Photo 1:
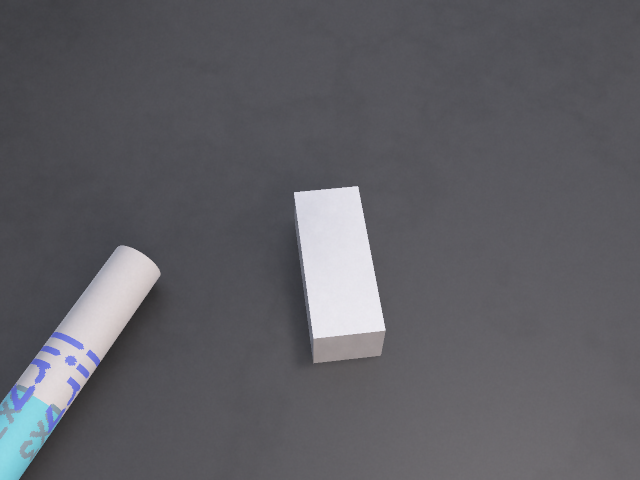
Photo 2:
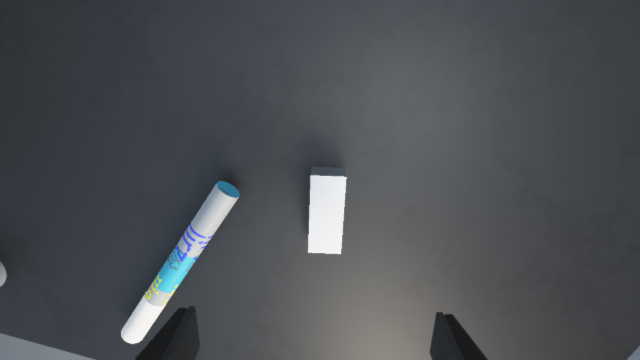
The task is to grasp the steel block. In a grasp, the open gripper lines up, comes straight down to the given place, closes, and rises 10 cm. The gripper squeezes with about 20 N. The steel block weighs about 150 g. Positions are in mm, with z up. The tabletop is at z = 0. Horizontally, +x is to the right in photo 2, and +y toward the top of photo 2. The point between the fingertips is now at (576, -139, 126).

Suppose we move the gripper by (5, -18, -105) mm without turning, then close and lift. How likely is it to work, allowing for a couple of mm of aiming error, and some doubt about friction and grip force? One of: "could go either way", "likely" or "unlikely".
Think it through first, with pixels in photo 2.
Open fingertips: (270, 219) and (384, 221)
Their height above the table: 21 mm
Way in: clear.
Between the pads: nothing. They close 4 mm short of it.
Answer: unlikely
